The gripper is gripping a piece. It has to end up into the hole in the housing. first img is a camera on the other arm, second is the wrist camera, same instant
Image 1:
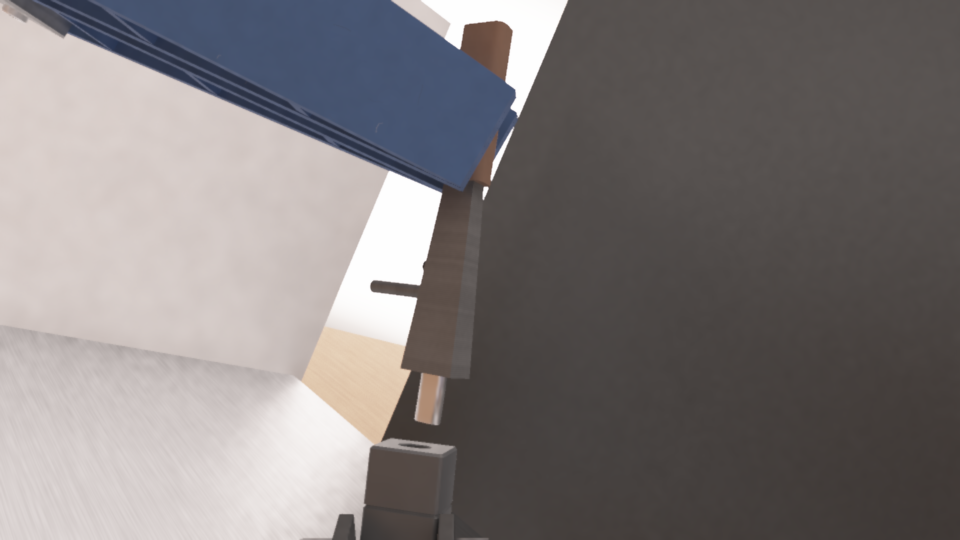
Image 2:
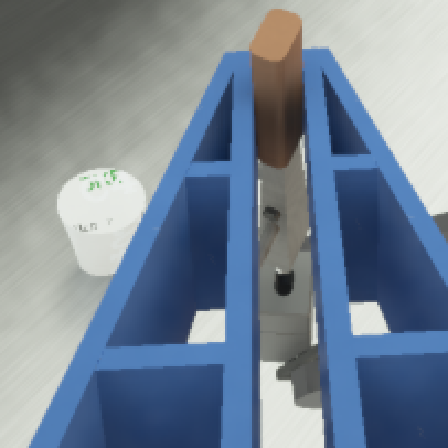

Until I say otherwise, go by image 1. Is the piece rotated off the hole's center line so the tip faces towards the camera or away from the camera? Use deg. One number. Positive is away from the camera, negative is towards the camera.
+1
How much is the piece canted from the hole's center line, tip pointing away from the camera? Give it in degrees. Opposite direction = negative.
+1
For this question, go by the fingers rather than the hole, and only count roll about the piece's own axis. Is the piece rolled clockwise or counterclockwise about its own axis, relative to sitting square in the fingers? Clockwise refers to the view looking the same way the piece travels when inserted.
clockwise
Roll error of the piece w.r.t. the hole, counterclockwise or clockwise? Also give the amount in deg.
19° clockwise
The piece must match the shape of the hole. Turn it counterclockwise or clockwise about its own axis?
counterclockwise
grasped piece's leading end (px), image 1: (427, 422)
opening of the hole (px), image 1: (415, 445)
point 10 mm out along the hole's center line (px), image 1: (421, 378)
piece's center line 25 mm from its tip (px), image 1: (452, 257)
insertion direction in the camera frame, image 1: [-0.09, 0.99, -0.10]
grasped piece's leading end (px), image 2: (285, 262)
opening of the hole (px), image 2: (284, 280)
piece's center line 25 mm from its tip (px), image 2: (282, 185)
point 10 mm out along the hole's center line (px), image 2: (282, 256)
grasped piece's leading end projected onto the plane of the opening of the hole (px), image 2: (286, 271)
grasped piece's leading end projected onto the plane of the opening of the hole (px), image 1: (424, 447)
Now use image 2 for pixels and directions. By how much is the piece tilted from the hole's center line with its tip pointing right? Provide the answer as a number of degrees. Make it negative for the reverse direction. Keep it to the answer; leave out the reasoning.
-1
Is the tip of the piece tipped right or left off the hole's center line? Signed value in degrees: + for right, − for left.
-1
